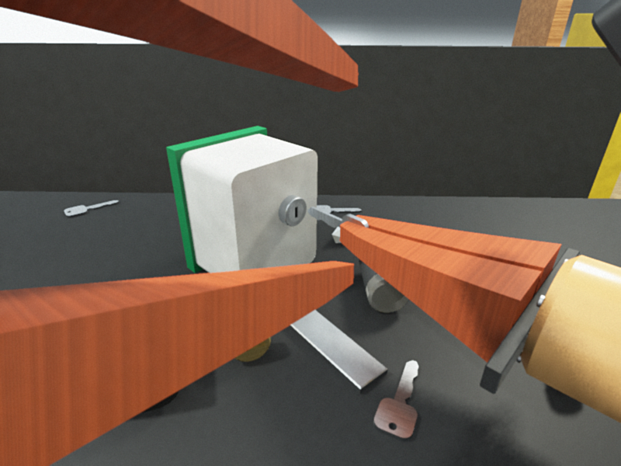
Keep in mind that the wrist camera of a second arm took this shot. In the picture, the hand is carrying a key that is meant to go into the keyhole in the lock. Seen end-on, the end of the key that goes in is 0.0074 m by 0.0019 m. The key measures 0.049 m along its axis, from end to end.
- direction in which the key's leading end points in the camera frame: [-0.70, -0.35, 0.62]
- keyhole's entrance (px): (296, 212)
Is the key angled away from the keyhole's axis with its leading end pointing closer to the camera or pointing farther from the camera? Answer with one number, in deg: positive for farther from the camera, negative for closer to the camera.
1
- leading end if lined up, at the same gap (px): (304, 215)
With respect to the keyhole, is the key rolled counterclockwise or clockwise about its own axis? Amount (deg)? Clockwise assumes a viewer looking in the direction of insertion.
Hard to tell from this view: probably between 4° clockwise and 30° counterclockwise. A closer look or another angle would help.
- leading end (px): (308, 210)
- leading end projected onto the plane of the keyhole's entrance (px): (300, 206)
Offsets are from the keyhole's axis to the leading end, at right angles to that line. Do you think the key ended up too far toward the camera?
No
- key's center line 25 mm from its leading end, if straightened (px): (337, 222)
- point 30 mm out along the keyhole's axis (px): (329, 227)
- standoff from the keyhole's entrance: 7.7 mm
